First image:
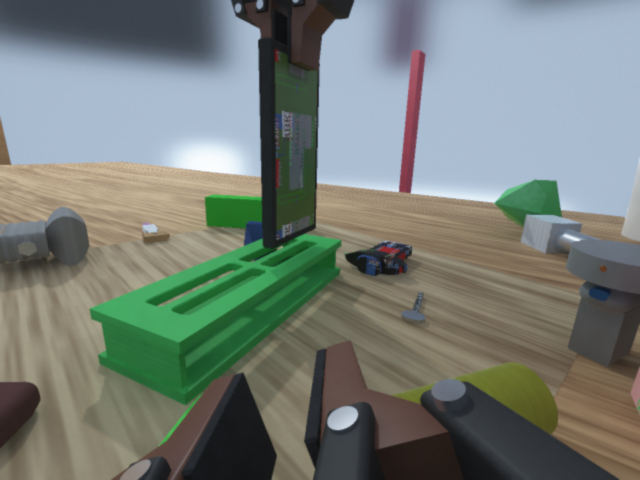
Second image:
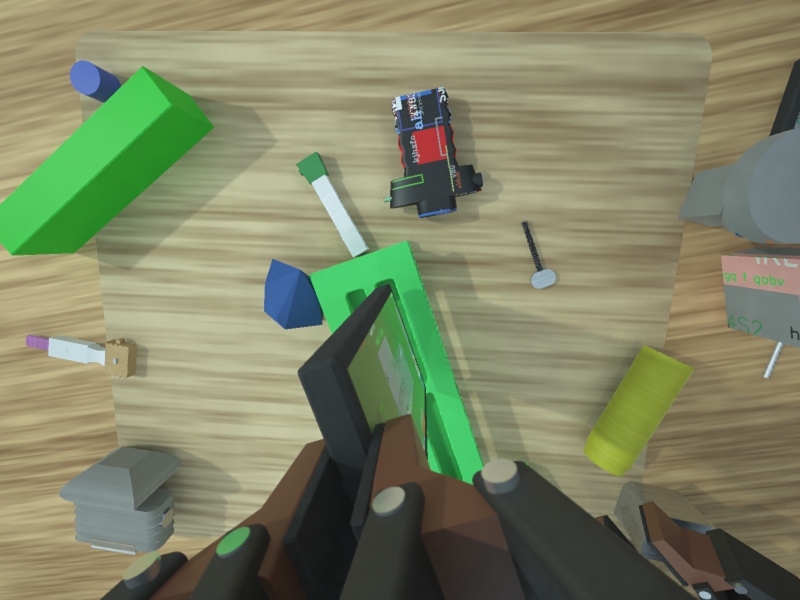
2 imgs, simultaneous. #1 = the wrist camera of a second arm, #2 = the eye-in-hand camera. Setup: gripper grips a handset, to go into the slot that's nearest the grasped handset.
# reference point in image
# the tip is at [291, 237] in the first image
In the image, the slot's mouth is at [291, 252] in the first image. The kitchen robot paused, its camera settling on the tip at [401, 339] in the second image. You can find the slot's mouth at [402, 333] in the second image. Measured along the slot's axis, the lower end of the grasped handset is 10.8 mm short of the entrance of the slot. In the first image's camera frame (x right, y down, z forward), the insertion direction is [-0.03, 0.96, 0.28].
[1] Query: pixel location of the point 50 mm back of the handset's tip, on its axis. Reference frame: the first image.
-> [292, 164]
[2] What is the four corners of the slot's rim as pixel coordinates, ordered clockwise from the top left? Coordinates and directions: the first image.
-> [259, 264], [305, 240], [318, 242], [273, 267]
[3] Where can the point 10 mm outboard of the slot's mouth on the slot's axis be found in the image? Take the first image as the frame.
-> [291, 238]
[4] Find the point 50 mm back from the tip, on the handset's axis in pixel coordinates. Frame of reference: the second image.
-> [393, 375]
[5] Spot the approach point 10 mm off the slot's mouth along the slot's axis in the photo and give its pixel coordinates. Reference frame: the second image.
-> [401, 338]
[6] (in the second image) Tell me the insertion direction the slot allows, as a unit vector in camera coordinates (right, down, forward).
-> [0.06, -0.17, 0.98]
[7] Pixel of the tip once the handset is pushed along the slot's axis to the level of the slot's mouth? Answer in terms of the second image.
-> [402, 333]
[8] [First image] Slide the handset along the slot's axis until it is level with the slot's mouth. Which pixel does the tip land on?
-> [291, 252]
